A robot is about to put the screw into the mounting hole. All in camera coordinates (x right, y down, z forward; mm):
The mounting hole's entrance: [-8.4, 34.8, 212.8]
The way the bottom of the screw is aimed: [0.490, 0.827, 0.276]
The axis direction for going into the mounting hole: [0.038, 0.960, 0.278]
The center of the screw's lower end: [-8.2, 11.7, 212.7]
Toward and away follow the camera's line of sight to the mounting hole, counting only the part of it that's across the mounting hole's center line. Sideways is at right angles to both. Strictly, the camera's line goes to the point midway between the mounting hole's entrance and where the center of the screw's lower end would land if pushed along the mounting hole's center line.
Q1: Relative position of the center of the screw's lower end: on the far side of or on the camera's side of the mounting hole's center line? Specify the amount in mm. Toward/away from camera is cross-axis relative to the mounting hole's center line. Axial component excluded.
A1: far side, 6.3 mm
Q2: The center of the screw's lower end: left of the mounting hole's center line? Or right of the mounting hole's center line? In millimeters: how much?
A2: right, 1.4 mm
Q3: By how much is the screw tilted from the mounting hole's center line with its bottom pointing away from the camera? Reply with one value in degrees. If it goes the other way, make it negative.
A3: 1
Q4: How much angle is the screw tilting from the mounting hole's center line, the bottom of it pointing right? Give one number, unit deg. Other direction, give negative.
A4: 27
